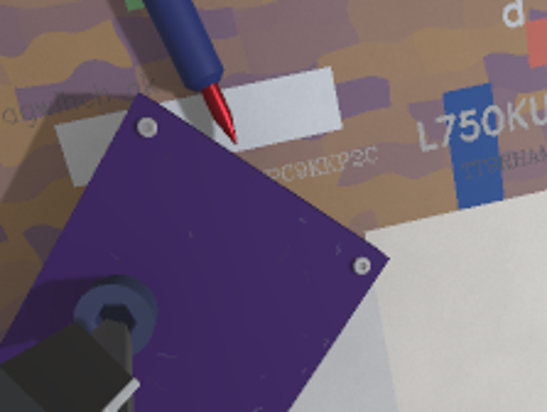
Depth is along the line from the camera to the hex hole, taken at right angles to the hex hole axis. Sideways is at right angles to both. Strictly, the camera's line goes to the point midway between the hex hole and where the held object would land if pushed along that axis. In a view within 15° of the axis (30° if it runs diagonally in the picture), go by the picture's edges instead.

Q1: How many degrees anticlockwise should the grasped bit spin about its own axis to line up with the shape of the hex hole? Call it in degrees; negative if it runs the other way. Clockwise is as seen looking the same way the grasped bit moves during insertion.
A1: 15.7
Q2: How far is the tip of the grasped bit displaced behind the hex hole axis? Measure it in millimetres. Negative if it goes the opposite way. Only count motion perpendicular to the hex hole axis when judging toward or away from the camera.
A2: 0.4
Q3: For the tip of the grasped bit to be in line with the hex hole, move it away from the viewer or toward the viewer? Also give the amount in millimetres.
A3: 0.4 mm toward
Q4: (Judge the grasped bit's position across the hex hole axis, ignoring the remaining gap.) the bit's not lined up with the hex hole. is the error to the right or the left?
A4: to the right
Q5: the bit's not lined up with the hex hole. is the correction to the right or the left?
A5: to the left
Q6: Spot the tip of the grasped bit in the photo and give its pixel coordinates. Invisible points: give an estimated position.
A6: (112, 335)
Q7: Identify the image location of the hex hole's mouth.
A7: (113, 322)
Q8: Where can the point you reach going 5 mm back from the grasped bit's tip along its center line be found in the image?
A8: (111, 344)
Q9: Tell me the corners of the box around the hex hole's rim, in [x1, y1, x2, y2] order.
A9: [94, 305, 133, 339]
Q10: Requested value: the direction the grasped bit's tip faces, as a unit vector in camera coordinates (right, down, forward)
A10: [-0.27, -0.41, 0.87]
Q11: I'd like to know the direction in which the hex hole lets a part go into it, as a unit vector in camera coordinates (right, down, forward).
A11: [-0.14, -0.33, 0.93]
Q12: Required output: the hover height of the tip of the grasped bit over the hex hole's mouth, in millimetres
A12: 8.2
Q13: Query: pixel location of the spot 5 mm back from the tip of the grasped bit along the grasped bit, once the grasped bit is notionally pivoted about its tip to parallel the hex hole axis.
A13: (108, 342)
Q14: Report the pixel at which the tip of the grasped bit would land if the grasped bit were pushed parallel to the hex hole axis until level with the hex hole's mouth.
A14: (117, 326)
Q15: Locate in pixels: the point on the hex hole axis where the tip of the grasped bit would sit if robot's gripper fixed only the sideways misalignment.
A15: (108, 331)
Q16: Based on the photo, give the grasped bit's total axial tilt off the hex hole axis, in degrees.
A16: 9.4
